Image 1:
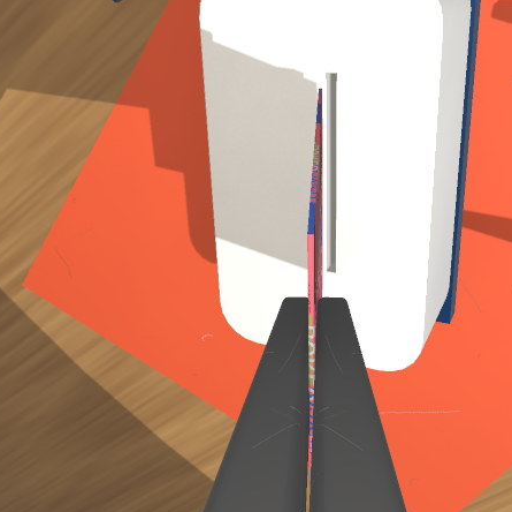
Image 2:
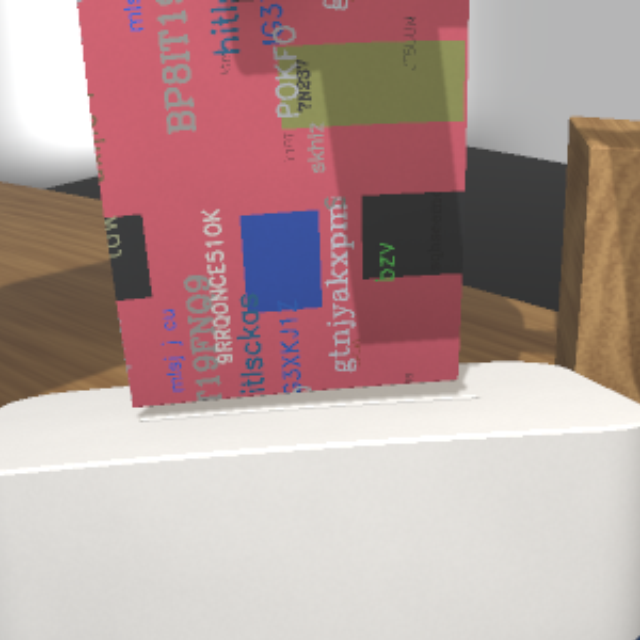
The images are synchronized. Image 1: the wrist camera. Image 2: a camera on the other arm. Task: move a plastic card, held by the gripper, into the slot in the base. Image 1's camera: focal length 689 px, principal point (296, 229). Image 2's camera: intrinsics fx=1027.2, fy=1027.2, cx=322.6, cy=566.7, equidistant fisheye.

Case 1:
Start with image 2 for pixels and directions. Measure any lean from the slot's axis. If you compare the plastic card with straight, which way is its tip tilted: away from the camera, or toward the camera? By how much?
Away from the camera, 21 degrees

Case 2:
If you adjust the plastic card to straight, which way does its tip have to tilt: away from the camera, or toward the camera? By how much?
Toward the camera, 21 degrees

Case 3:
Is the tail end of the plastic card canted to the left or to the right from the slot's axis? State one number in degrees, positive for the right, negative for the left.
0

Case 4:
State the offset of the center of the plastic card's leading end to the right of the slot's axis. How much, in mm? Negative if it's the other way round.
-2

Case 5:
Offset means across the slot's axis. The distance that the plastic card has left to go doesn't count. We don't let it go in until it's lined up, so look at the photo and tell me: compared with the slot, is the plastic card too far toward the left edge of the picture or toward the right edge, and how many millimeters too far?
Toward the left edge, 2 mm

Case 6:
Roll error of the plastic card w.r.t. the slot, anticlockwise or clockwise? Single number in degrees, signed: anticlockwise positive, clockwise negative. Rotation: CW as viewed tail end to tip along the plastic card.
0

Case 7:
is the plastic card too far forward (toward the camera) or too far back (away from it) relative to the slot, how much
too far back, 2 mm

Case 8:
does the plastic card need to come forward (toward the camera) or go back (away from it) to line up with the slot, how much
forward, 2 mm
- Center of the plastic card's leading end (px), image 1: (320, 188)
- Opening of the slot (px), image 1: (330, 178)
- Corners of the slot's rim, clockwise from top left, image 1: (325, 72), (335, 73), (335, 273), (326, 271)
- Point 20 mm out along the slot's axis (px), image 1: (301, 204)
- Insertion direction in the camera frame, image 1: [0.40, -0.38, 0.84]
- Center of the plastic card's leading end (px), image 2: (296, 391)
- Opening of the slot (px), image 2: (311, 407)
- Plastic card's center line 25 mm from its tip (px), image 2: (288, 252)
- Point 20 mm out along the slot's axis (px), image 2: (304, 285)
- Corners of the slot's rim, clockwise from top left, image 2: (141, 418), (476, 395), (480, 398), (140, 422)
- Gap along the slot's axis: 2 mm
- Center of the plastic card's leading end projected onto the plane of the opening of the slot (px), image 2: (297, 406)
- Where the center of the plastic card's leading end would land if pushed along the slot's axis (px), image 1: (324, 185)
